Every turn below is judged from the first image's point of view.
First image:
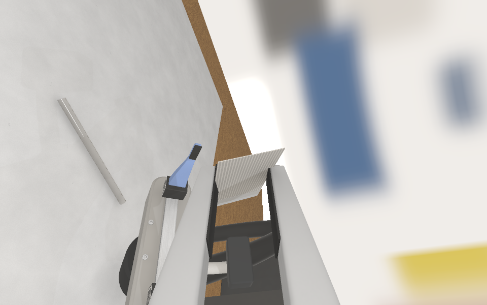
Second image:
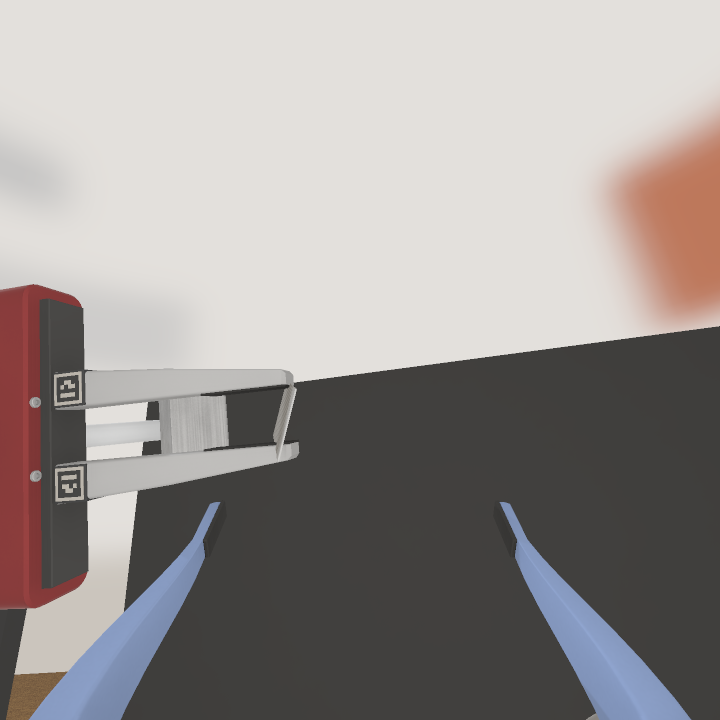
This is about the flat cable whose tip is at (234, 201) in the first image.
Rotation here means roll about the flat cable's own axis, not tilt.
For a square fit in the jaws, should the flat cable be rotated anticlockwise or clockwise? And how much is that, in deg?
18° clockwise
